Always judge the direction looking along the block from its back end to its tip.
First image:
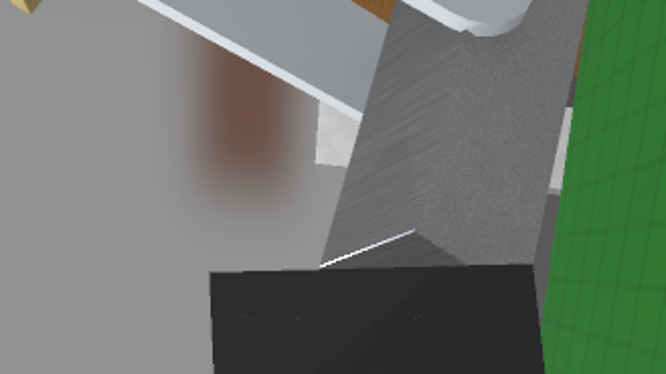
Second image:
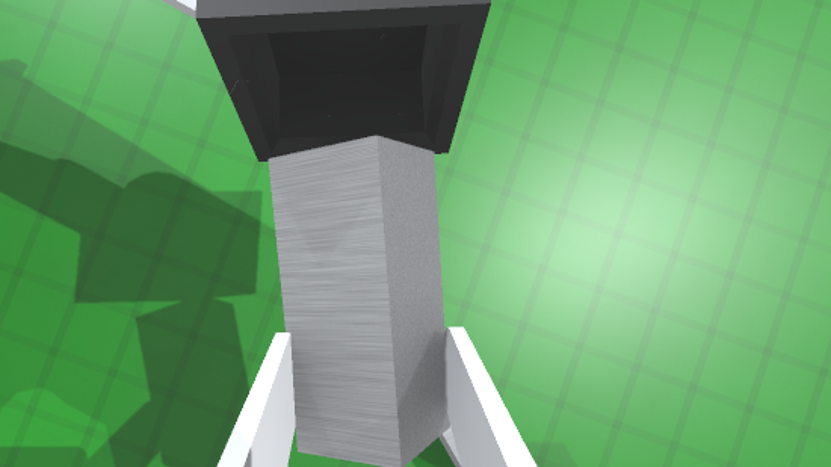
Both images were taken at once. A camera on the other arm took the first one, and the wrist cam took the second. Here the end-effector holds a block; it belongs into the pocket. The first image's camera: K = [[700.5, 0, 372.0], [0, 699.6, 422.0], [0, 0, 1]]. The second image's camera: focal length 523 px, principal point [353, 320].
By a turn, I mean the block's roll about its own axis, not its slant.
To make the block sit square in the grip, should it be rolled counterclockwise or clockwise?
clockwise

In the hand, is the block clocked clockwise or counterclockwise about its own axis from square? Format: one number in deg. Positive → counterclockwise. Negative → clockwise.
31
